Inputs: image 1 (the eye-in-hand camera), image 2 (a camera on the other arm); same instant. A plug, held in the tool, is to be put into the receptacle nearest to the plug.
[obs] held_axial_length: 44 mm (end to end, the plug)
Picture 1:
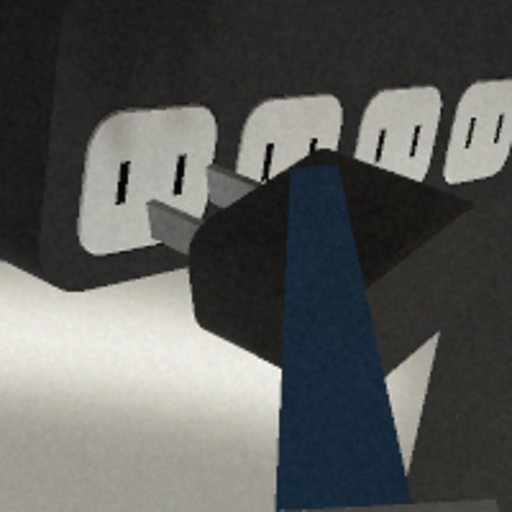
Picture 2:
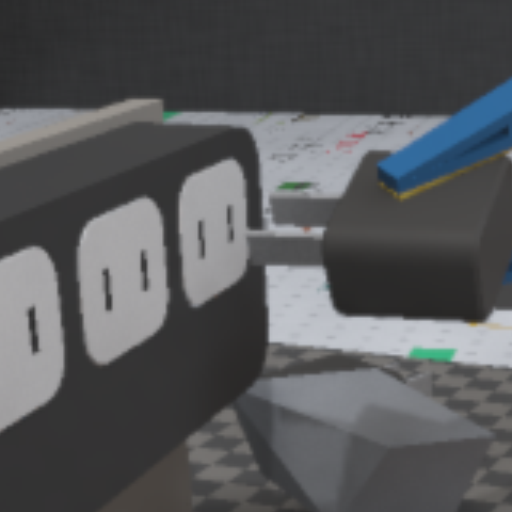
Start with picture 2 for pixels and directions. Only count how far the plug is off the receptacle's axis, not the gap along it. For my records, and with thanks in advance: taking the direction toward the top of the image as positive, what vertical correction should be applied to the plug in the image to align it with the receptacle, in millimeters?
-1 mm
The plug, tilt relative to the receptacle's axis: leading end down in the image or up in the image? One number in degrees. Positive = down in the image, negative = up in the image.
0.8
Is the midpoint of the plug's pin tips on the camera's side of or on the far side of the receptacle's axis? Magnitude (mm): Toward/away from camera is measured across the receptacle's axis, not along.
Far side, 1 mm
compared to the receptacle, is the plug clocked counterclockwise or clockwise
counterclockwise
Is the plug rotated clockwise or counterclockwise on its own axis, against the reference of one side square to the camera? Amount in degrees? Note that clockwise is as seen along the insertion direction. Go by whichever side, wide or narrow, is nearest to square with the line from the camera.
Counterclockwise, 33.8°
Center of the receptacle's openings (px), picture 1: (151, 178)
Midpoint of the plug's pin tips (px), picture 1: (180, 199)
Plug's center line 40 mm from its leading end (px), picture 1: (391, 290)
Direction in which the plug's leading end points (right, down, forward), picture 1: [-0.74, -0.34, 0.58]
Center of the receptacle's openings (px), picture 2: (216, 231)
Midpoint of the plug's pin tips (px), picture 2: (260, 227)
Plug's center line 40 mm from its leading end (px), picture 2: (476, 236)
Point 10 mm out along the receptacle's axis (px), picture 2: (268, 234)
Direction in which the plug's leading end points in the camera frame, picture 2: [-0.98, -0.06, 0.21]
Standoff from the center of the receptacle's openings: 8 mm
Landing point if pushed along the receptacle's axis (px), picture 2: (219, 225)
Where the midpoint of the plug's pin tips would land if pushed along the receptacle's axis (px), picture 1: (144, 184)
